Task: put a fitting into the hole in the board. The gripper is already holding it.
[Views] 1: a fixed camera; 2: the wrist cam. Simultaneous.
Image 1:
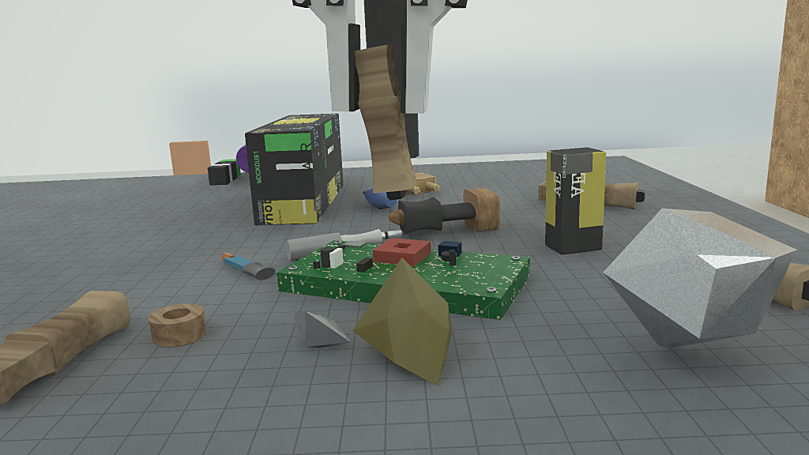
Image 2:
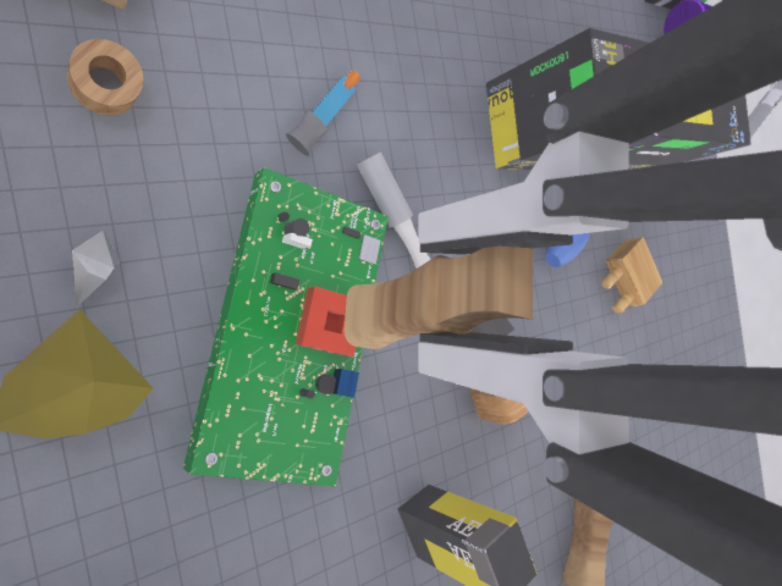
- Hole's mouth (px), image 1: (402, 245)
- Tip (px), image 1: (397, 198)
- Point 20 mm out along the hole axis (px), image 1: (400, 205)
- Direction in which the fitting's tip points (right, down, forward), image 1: [0.16, 0.96, 0.21]
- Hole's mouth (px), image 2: (334, 322)
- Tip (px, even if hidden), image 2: (359, 319)
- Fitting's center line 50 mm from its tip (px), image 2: (462, 292)
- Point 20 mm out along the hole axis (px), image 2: (362, 321)
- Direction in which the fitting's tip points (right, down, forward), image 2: [-0.56, 0.17, 0.81]
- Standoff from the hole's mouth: 24.0 mm
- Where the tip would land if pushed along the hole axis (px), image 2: (326, 320)
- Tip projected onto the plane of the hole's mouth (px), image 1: (399, 247)
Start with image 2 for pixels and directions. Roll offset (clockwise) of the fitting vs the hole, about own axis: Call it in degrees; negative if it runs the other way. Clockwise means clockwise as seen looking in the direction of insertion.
-3.8
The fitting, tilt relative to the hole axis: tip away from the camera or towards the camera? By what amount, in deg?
Towards, 1.4°
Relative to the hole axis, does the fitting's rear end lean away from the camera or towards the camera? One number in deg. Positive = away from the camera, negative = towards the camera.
1.4
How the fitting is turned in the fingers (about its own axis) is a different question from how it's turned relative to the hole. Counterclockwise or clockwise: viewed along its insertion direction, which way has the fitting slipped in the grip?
It has slipped clockwise in the grip.
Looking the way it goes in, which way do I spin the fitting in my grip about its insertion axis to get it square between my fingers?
Counterclockwise
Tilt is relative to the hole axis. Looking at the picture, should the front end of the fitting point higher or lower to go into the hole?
higher
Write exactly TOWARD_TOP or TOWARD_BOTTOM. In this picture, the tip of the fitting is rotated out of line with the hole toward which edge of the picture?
TOWARD_BOTTOM
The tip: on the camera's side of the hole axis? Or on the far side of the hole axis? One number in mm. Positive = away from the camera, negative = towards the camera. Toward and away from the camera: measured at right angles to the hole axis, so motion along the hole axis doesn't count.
-3.5
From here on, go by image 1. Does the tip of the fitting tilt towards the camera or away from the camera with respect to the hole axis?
Towards
